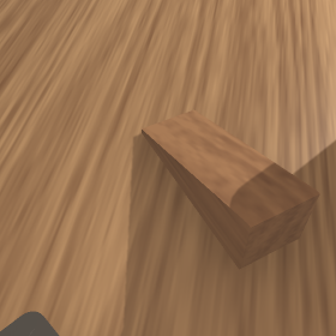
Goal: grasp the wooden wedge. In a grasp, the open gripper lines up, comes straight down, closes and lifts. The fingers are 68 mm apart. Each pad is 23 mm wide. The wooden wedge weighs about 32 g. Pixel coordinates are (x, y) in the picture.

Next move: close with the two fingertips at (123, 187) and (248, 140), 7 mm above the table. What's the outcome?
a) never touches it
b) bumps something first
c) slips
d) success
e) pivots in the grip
d
